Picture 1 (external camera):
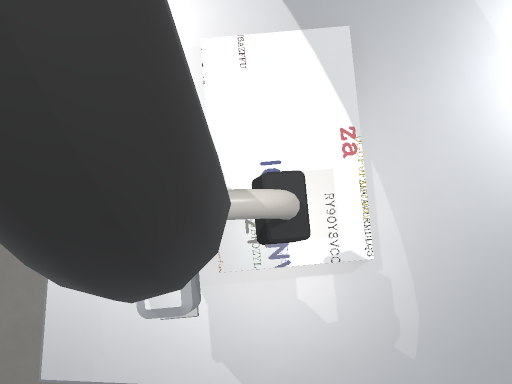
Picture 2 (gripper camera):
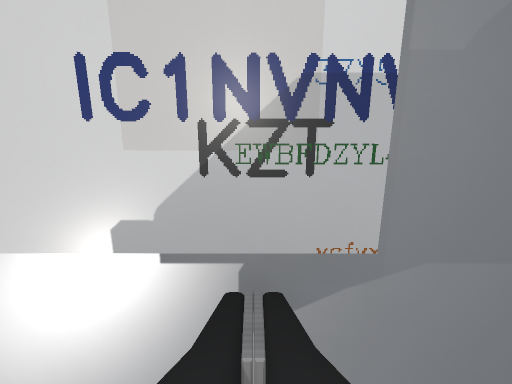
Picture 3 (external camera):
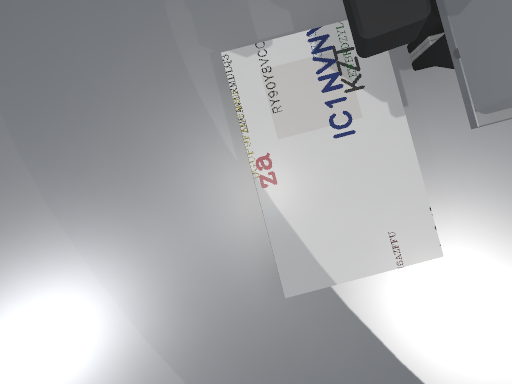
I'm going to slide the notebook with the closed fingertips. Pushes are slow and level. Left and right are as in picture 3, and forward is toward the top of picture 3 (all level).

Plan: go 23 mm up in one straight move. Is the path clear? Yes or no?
Yes
